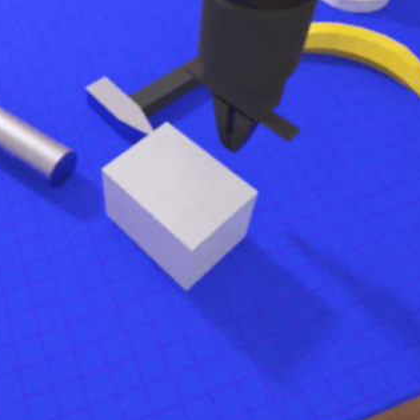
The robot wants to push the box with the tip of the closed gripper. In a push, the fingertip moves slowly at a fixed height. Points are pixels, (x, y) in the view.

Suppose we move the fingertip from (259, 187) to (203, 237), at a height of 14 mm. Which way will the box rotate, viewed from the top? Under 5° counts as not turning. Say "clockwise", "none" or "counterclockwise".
clockwise
